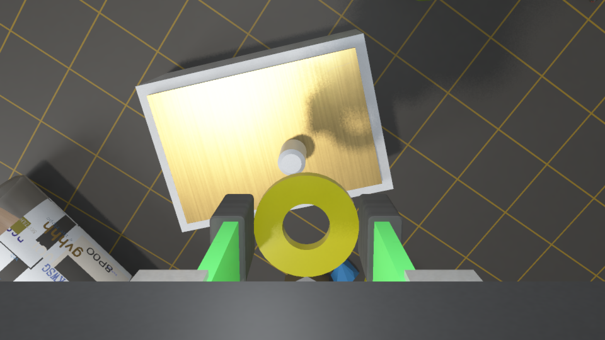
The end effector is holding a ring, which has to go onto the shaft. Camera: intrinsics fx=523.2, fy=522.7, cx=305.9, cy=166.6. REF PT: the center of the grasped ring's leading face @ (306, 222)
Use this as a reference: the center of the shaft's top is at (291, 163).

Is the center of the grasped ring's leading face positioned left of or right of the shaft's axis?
right

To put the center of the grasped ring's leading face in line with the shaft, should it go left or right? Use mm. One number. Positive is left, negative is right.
9.2

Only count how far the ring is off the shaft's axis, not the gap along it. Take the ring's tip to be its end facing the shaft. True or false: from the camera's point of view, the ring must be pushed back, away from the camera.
True

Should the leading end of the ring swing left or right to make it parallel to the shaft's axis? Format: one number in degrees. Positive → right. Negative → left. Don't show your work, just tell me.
0

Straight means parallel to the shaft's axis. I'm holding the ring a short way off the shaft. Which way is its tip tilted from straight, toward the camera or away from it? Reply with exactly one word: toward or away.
away
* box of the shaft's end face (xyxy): [281, 154, 301, 173]
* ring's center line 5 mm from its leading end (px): (306, 226)
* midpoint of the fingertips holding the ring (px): (306, 223)
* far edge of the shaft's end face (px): (290, 173)
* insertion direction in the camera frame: [0.03, -0.29, 0.96]
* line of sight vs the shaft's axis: 17°
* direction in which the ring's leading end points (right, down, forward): [0.01, -0.18, 0.98]
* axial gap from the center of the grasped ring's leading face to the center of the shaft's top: 88.7 mm
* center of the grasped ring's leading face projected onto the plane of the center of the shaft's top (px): (310, 153)
